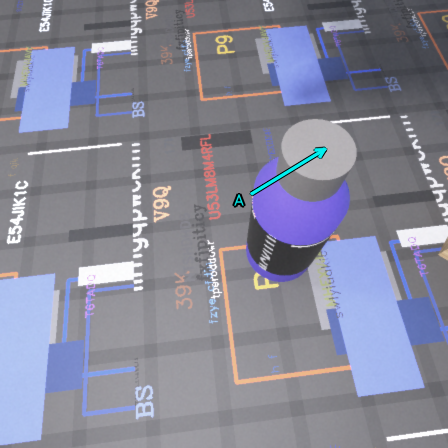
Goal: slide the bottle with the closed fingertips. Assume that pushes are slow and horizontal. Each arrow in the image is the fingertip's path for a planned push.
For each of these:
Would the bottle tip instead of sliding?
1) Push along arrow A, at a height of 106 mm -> Yes.
